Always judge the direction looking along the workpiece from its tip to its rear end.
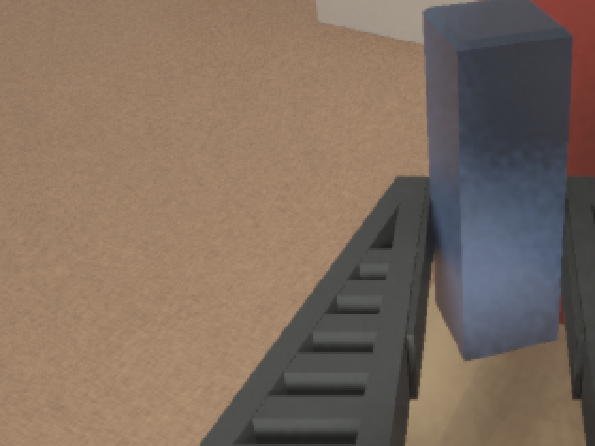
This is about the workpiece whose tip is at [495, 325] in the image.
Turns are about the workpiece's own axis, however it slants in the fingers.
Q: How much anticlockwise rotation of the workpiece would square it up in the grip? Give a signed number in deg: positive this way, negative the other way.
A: +19.9
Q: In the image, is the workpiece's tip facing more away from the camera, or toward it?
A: Away
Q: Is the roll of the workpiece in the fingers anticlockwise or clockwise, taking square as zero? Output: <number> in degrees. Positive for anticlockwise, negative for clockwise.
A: -19.9
